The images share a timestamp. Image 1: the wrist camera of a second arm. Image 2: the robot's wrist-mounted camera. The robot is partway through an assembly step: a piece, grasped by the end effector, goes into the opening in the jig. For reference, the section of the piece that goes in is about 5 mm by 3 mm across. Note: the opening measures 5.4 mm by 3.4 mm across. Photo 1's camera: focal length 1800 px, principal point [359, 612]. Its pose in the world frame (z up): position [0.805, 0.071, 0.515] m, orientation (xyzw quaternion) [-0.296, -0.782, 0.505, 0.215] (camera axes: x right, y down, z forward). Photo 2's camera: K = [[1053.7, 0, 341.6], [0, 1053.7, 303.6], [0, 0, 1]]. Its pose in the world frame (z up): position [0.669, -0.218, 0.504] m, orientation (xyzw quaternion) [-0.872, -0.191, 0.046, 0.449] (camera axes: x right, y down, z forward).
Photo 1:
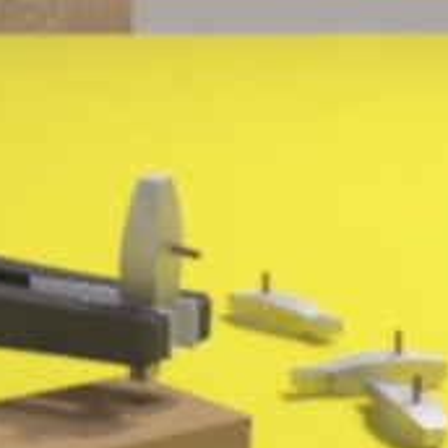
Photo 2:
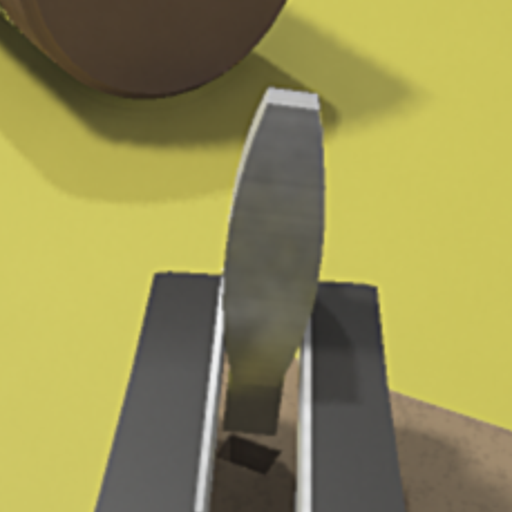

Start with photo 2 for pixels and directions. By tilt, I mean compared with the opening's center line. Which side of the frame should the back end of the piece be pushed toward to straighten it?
Left

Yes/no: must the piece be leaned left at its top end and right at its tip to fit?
yes

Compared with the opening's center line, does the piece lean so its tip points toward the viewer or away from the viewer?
toward

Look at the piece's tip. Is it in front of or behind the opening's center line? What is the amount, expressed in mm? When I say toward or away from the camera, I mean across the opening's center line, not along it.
in front, 0.1 mm

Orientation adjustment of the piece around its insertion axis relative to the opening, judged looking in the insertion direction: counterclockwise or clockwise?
clockwise

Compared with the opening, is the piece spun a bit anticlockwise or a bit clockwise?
anticlockwise

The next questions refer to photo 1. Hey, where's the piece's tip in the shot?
[144, 377]

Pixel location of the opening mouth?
[145, 401]

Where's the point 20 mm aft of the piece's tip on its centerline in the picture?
[151, 255]

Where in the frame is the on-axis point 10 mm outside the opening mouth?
[144, 339]

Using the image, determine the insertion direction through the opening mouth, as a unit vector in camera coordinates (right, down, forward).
[-0.04, 0.92, 0.40]

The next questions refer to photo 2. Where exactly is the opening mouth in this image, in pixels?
[248, 453]

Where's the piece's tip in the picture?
[249, 424]

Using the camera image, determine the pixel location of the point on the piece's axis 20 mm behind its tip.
[274, 234]

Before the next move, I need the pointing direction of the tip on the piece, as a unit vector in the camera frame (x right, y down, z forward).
[-0.15, 0.85, 0.50]

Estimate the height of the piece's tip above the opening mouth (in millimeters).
3.9 mm

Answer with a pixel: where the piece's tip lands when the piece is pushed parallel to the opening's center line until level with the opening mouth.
[248, 453]

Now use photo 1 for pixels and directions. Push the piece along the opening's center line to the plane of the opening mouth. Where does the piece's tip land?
[144, 400]

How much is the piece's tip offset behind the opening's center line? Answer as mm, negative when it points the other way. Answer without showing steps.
0.0
